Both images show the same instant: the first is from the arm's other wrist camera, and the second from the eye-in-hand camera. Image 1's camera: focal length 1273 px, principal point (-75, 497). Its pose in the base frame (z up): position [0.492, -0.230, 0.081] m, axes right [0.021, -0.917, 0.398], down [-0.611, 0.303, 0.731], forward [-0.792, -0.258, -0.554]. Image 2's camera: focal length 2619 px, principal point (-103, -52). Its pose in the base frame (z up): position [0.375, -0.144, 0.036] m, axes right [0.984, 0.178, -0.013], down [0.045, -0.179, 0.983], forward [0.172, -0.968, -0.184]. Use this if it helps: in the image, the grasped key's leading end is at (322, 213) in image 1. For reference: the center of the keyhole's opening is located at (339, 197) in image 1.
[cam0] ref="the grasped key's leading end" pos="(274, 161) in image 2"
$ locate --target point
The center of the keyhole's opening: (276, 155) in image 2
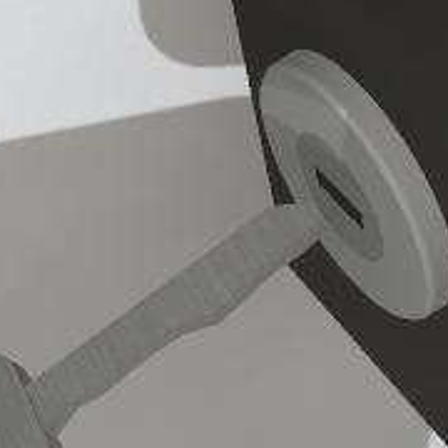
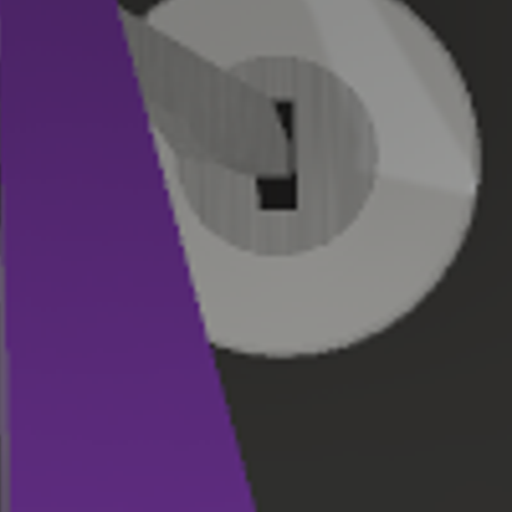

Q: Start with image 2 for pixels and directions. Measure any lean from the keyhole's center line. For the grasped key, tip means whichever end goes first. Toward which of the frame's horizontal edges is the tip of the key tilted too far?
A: Toward the bottom edge
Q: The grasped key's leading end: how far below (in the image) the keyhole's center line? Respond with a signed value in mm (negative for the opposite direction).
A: 0.6
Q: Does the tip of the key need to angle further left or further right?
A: Further left
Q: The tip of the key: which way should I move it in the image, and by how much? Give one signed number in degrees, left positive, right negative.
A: 16.9°
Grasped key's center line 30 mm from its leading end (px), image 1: (35, 419)
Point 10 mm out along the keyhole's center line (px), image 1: (233, 264)
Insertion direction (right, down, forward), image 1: [0.85, -0.53, -0.09]
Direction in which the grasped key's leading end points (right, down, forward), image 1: [0.75, -0.53, -0.39]
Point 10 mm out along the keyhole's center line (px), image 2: (258, 136)
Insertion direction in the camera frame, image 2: [0.24, 0.18, 0.95]
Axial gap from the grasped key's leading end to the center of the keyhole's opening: 1.9 mm
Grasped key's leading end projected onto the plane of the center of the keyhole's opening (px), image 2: (278, 164)
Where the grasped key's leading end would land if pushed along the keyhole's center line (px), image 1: (343, 201)
